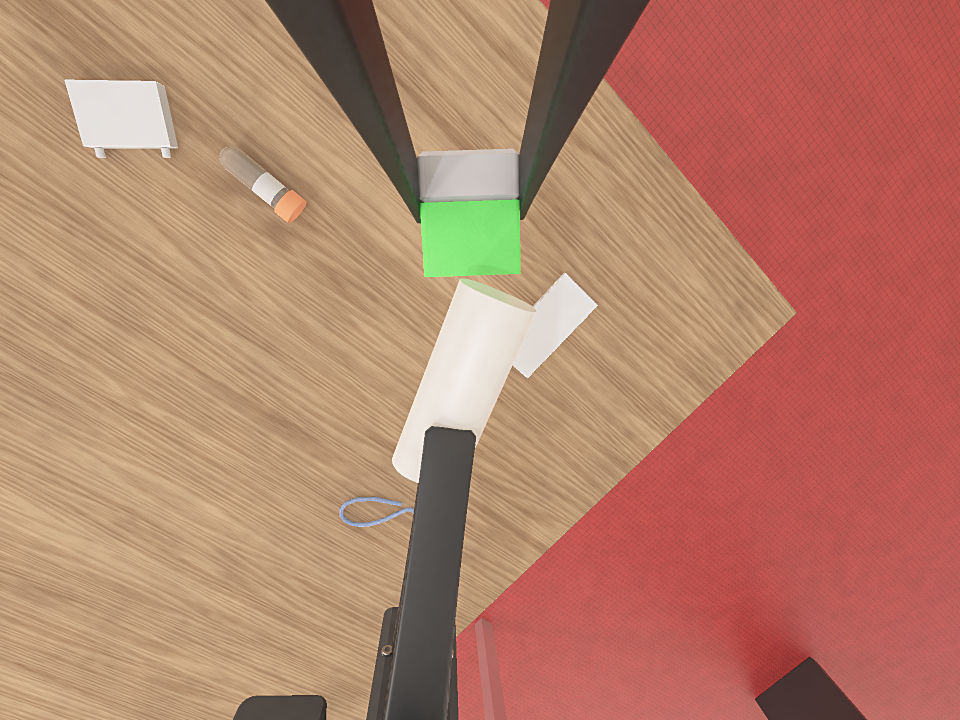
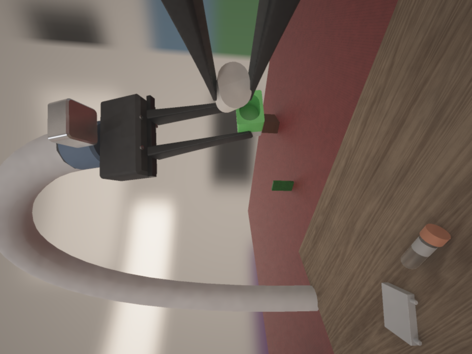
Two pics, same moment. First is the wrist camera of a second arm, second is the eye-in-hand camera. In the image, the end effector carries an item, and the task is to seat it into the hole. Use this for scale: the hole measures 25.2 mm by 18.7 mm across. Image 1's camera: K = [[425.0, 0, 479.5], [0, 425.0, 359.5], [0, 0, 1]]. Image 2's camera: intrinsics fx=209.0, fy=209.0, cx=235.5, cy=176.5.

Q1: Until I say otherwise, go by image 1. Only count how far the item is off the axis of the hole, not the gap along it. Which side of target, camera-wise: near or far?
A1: Near.
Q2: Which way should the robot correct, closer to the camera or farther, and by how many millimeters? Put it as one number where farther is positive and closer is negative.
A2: +20.2 mm
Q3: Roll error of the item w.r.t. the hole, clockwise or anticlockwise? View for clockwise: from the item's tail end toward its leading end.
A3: anticlockwise
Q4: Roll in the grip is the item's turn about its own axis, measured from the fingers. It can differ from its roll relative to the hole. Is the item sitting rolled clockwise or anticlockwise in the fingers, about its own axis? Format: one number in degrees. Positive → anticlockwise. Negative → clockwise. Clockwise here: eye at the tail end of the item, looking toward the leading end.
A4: 11
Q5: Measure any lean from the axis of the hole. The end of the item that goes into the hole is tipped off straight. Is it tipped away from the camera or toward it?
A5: toward
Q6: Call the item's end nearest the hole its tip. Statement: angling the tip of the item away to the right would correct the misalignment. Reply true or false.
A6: false
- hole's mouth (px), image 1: [472, 275]
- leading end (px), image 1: [498, 294]
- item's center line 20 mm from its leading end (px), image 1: [473, 353]
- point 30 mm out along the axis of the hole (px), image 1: [475, 360]
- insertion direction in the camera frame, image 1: [-0.03, -0.98, -0.20]
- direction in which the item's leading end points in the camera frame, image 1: [0.37, -0.88, -0.31]
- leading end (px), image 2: [225, 97]
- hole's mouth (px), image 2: [249, 107]
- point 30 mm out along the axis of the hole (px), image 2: [250, 88]
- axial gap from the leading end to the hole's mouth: 5.9 mm
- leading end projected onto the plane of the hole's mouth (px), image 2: [226, 101]
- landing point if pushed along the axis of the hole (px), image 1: [497, 274]
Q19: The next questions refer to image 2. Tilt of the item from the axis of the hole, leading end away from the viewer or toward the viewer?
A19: away
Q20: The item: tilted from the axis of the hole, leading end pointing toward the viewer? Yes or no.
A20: no
